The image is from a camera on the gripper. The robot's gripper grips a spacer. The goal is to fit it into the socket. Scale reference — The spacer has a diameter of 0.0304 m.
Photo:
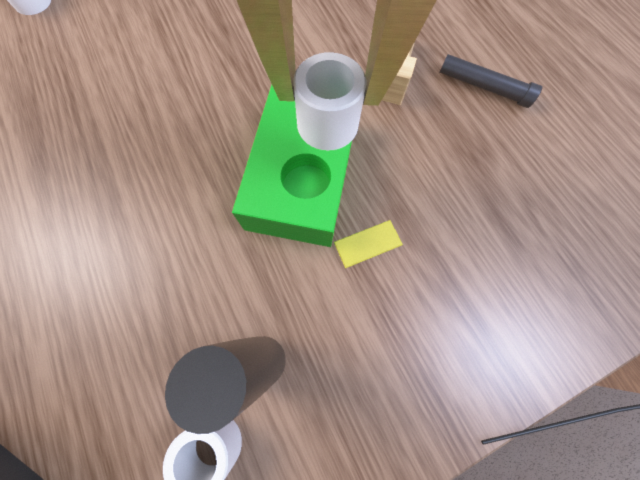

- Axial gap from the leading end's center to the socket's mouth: 35.3 mm
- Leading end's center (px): (327, 124)
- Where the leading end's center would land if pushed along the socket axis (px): (325, 162)
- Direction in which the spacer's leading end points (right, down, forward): [-0.01, 0.30, 0.95]
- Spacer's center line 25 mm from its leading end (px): (329, 84)

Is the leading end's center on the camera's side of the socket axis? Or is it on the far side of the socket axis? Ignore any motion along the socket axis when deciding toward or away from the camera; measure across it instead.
Far side

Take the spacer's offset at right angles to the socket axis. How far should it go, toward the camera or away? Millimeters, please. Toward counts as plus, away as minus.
+9.1 mm
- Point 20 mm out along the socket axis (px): (304, 156)
